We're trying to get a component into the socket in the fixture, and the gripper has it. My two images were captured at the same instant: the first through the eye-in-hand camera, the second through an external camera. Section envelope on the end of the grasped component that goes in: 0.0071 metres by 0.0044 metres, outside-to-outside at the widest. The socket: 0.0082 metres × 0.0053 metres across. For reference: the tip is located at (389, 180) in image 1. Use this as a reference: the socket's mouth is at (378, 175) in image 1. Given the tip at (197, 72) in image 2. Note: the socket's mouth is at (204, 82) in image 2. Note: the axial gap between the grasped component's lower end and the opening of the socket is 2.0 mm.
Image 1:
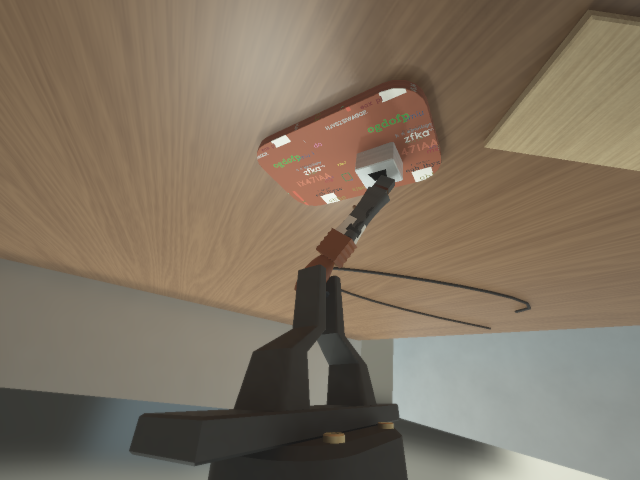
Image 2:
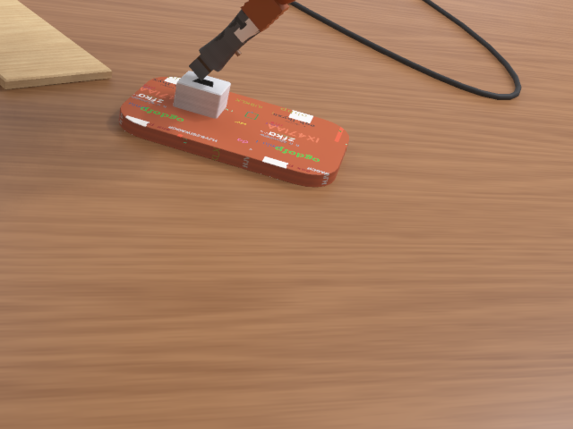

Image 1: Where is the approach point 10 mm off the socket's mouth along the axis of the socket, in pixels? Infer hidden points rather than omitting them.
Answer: (377, 194)
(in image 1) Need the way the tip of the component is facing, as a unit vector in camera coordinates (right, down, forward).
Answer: [0.62, -0.77, 0.15]
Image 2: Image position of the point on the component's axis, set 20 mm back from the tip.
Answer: (232, 38)
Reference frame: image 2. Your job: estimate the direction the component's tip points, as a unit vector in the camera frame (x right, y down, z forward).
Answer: [-0.68, 0.51, 0.52]
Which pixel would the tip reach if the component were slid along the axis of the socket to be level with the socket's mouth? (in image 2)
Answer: (196, 77)
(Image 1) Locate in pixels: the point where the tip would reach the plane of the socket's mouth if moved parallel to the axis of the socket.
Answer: (389, 176)
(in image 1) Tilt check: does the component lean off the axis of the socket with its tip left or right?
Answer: right
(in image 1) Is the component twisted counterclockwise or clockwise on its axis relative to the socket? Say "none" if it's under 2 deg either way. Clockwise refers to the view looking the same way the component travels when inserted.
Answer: clockwise
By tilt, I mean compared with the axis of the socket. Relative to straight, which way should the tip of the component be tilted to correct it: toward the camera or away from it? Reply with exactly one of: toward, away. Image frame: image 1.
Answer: away
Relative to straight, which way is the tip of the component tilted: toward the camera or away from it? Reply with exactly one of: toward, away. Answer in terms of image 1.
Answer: toward
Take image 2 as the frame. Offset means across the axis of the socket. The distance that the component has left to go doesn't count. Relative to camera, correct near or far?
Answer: Near
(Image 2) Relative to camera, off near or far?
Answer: Far
